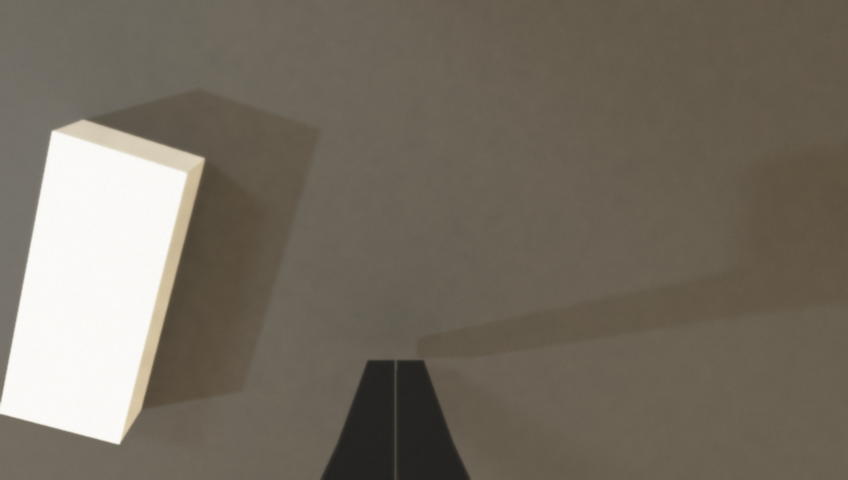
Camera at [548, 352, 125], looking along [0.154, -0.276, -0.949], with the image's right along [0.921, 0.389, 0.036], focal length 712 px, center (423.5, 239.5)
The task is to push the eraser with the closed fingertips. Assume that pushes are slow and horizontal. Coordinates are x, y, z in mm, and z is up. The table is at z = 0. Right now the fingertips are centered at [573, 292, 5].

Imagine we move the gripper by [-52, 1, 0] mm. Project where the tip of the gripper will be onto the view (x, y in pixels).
[127, 268]

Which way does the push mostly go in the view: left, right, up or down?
left

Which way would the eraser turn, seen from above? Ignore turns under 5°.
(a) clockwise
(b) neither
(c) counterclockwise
c

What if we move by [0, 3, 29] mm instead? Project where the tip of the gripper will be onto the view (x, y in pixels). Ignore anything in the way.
[402, 449]

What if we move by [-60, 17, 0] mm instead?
[103, 164]
